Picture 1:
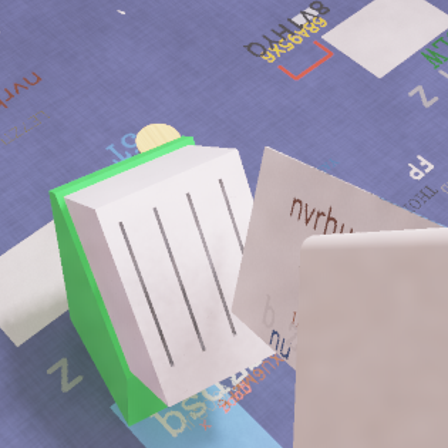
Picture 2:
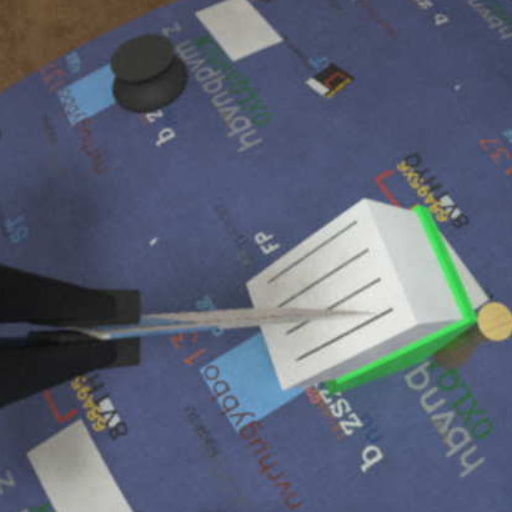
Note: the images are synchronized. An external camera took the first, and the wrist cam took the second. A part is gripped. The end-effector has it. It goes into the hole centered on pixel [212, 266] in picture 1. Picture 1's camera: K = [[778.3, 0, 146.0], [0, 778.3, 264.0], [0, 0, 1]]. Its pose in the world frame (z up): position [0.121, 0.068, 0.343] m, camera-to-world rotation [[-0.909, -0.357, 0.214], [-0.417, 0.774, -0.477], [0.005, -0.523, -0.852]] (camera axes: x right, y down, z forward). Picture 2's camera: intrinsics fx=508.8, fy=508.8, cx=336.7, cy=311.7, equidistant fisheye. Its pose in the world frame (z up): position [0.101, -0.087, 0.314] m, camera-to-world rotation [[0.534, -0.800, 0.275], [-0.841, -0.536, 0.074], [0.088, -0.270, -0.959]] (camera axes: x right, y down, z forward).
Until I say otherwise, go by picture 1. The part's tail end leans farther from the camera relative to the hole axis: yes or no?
Yes
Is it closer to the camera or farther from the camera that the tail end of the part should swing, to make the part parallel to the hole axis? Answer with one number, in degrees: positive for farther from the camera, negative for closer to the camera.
-4
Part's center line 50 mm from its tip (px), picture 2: (193, 319)
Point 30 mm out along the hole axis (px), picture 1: (252, 283)
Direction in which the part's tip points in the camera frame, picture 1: [-0.34, -0.35, 0.87]
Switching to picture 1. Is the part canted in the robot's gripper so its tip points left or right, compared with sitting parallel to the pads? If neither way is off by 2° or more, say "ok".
Left
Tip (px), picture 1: (248, 231)
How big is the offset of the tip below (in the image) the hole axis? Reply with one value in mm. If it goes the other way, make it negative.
-14.7
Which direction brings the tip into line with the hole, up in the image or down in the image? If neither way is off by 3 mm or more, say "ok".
Down
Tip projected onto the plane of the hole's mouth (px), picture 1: (216, 222)
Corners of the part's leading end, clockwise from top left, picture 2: (279, 307), (375, 312), (375, 314), (279, 309)
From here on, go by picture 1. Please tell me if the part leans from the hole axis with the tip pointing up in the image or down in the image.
Up
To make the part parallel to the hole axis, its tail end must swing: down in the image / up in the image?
Up
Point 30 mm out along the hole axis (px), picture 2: (278, 310)
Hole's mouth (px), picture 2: (329, 308)
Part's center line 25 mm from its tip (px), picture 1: (288, 259)
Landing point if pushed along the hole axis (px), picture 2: (360, 308)
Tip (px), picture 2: (322, 310)
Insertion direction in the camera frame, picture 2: [0.61, -0.03, 0.79]
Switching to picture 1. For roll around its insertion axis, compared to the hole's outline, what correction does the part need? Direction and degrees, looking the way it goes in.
Counterclockwise 26°
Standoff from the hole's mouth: 23.8 mm
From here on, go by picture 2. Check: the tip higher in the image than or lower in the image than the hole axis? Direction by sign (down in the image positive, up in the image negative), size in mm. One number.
0.7
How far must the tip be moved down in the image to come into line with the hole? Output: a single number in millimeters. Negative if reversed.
-0.7
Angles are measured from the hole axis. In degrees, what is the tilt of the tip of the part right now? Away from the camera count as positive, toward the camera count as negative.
-10°
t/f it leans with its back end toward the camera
false
